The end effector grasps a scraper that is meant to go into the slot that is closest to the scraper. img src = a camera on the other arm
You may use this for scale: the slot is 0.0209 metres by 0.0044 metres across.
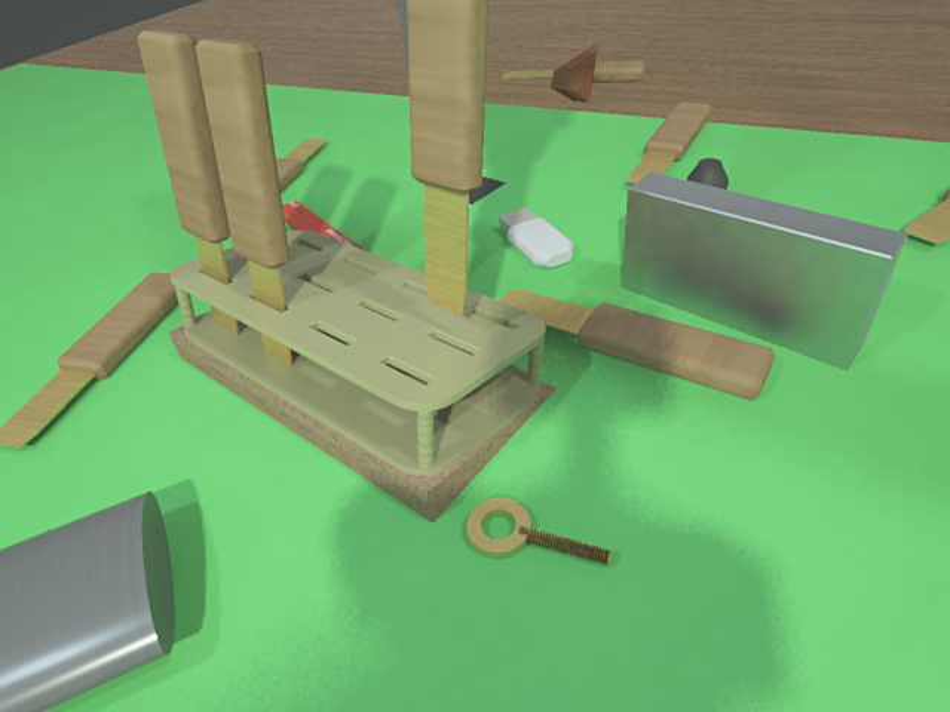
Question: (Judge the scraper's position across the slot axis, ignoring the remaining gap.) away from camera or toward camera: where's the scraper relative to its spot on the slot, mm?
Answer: away from camera, 7.0 mm
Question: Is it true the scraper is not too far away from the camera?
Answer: No
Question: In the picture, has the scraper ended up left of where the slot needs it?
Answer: Yes
